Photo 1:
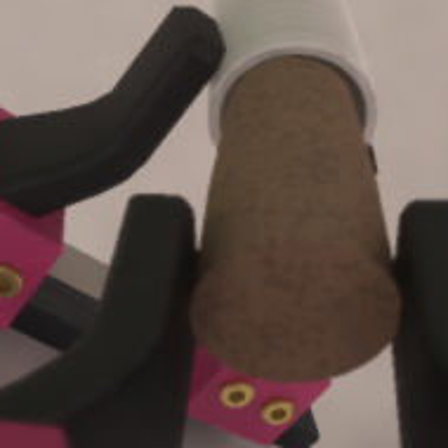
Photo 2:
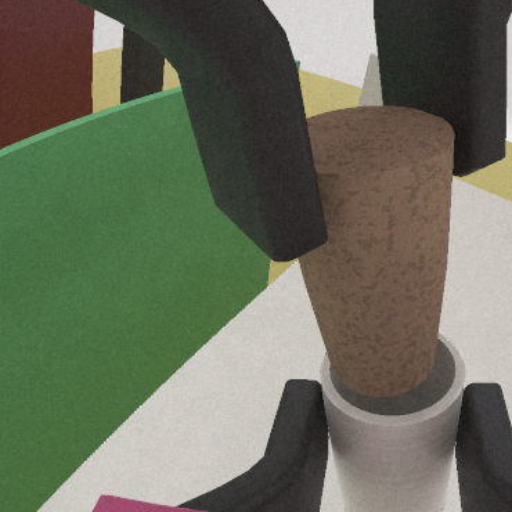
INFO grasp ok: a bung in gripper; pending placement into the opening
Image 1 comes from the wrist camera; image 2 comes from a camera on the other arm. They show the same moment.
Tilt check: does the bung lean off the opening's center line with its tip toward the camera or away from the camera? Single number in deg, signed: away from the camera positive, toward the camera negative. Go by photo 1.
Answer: -0.4
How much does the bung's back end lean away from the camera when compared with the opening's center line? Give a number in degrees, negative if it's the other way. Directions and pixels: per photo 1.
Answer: 0.4
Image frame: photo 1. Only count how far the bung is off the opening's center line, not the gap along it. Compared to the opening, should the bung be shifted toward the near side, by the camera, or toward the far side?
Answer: Toward the far side, 2.0 mm.
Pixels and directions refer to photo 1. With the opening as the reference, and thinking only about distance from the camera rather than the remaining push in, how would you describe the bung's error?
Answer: Closer to the camera than the target
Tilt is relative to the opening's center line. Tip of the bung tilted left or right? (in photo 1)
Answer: Right
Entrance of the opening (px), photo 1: (293,120)
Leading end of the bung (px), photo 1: (291,111)
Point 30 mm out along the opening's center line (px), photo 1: (317,284)
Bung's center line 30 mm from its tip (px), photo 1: (295,281)
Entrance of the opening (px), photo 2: (392,366)
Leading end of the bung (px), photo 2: (382,355)
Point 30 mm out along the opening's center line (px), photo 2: (390,180)
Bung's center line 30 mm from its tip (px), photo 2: (366,173)
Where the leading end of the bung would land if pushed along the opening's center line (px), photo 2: (382,360)
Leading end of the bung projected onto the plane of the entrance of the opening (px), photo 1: (290,107)
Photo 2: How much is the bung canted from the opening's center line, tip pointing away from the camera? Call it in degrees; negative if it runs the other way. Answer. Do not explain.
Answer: 2.9
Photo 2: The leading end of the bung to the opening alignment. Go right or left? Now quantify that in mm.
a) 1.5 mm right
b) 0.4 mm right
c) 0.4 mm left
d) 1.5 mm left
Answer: a
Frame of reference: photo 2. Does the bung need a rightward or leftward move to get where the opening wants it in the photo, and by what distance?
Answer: Rightward, 1.5 mm
